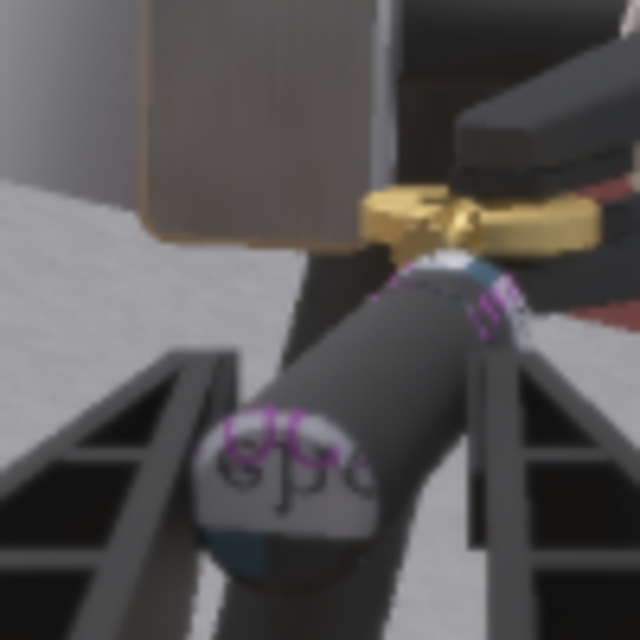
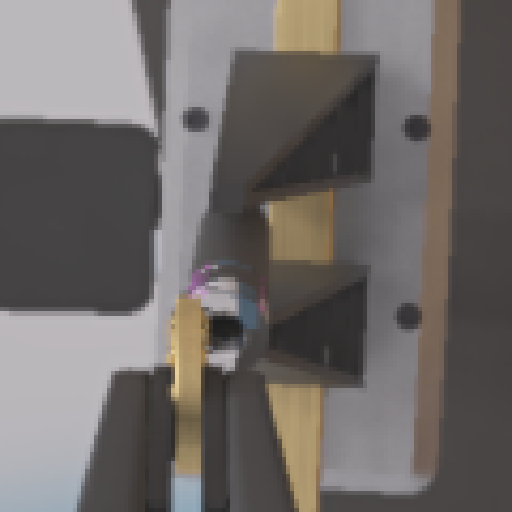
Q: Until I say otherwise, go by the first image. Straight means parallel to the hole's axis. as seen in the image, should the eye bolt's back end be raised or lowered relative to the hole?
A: it should be raised.
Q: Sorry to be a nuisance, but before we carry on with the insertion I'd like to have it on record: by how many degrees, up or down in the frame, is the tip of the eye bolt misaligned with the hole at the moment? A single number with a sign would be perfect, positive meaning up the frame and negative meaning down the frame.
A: +3°
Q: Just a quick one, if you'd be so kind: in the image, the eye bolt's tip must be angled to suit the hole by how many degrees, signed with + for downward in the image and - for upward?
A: +3°
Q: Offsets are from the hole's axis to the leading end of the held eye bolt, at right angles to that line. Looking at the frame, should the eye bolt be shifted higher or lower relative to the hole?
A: Lower
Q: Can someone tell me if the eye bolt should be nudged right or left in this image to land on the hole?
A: It should be nudged right.
